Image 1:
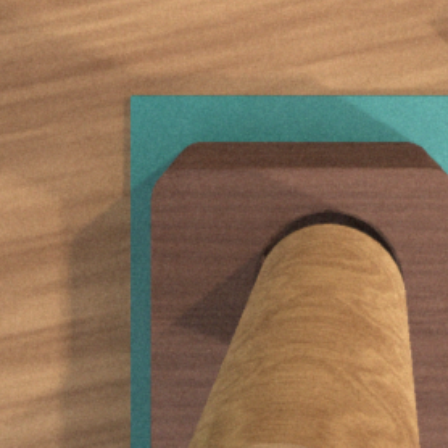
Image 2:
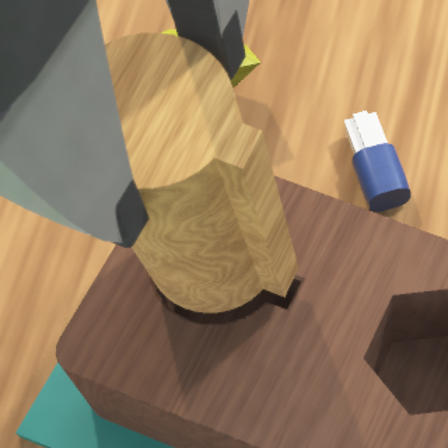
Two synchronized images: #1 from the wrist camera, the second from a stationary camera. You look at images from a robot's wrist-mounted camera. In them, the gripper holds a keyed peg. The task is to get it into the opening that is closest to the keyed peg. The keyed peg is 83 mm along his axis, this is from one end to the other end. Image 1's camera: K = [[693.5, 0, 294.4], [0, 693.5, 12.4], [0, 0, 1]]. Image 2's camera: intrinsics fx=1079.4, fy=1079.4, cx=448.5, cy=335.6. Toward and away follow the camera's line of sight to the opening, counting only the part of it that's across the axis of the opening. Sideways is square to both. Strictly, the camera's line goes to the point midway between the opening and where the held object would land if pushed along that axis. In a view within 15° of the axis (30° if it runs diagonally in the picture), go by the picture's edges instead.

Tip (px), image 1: [330, 297]
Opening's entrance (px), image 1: [328, 285]
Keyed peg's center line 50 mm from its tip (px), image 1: [311, 422]
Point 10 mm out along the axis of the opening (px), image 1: [330, 300]
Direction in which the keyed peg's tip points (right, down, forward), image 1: [0.12, -0.04, 0.99]
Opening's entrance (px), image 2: [217, 264]
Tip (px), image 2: [213, 251]
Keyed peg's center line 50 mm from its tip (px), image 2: [178, 176]
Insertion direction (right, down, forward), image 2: [-0.05, 0.41, 0.91]
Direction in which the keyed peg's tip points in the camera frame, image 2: [-0.04, 0.29, 0.96]
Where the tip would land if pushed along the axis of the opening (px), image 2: [217, 264]
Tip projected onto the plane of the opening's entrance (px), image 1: [328, 285]

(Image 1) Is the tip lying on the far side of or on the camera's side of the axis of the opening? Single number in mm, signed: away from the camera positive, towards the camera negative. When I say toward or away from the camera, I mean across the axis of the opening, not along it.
0

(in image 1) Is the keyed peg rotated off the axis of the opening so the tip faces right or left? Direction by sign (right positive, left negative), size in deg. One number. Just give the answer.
+6.9

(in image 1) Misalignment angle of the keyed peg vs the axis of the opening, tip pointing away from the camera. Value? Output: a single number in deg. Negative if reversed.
-1.4

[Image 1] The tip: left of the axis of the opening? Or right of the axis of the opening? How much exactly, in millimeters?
0 mm

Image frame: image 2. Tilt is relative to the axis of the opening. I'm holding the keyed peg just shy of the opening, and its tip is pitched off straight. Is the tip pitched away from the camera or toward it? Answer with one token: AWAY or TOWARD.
AWAY

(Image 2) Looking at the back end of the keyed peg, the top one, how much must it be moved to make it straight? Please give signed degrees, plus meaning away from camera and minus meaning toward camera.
+6.5°

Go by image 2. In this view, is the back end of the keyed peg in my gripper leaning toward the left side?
Yes

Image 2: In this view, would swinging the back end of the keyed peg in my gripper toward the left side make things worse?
Yes
